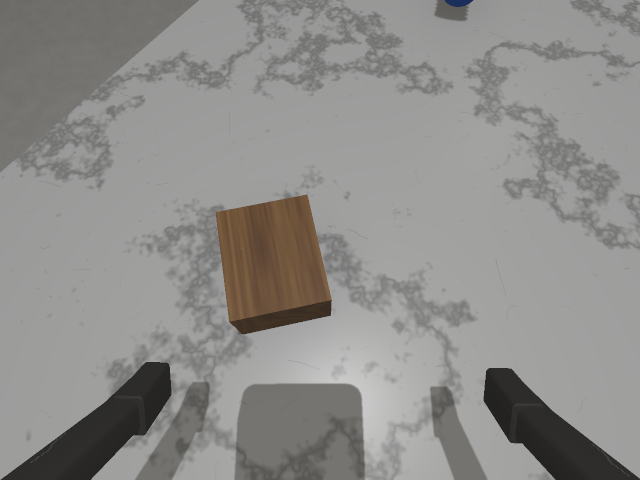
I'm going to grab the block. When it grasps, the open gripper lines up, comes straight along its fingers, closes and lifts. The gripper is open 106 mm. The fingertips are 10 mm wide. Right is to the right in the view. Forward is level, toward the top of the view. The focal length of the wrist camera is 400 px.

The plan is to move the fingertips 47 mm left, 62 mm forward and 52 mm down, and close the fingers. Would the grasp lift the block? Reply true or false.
true
